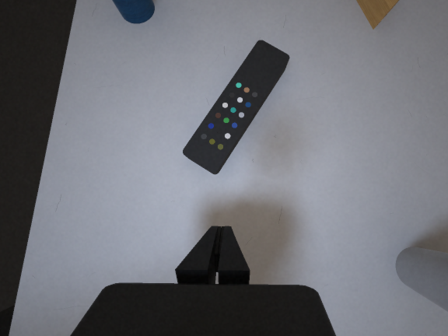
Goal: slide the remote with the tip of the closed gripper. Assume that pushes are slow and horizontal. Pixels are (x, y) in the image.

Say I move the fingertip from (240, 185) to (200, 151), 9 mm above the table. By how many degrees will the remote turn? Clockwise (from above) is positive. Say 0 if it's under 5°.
19
